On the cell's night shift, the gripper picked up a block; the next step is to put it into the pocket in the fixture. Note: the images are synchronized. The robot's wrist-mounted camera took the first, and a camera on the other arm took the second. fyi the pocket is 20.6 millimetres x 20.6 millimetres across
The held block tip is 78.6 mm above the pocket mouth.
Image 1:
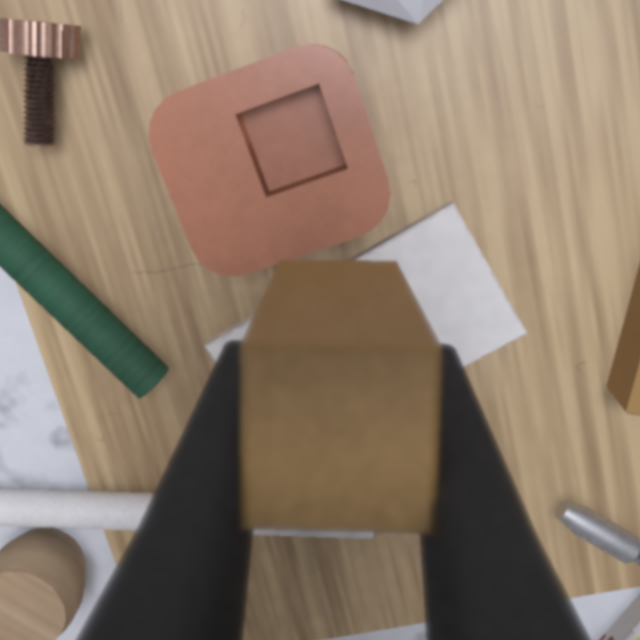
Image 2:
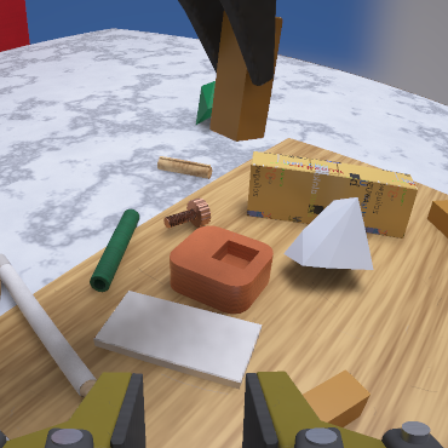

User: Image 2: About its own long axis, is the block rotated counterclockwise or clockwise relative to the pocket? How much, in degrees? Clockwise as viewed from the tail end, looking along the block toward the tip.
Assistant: Clockwise, 19.8°
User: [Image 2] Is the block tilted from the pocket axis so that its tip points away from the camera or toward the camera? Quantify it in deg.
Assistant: Toward, 4.3°
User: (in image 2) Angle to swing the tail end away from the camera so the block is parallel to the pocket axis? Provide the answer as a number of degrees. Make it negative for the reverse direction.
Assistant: -4.3
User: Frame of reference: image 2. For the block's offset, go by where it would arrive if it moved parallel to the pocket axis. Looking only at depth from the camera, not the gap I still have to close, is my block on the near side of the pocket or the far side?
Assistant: It's on the near side.
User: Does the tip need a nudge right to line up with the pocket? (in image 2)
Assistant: Yes
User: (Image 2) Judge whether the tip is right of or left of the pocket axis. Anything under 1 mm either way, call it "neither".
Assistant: Left
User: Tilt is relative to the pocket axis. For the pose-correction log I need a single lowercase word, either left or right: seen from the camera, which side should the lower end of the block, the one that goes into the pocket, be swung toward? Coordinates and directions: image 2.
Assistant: right
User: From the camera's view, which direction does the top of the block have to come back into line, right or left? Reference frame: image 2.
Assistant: Left
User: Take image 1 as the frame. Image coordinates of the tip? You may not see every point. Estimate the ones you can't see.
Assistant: [337, 315]
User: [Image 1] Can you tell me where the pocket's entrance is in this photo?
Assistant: [291, 141]
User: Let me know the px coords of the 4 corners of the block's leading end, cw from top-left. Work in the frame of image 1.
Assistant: [284, 262], [392, 263], [389, 368], [284, 366]
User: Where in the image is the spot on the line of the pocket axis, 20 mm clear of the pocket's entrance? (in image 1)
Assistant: [286, 152]
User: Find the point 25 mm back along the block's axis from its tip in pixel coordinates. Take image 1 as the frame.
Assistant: [338, 358]
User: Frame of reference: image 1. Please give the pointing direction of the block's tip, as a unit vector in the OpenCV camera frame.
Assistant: [0.05, -0.19, 0.98]
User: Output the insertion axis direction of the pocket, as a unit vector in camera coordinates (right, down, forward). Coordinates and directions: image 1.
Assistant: [0.06, -0.30, 0.95]
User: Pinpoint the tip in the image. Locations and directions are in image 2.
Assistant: [236, 134]
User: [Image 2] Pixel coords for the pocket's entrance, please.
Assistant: [235, 254]
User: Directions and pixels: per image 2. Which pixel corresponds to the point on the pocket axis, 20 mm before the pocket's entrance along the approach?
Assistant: [238, 224]
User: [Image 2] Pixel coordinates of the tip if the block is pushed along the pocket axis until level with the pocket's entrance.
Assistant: [227, 275]
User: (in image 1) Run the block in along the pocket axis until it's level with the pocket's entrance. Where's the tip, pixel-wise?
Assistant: [339, 213]
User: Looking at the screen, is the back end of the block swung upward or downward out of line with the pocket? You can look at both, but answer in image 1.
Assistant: upward
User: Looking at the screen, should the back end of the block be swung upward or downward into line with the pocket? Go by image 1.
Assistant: downward
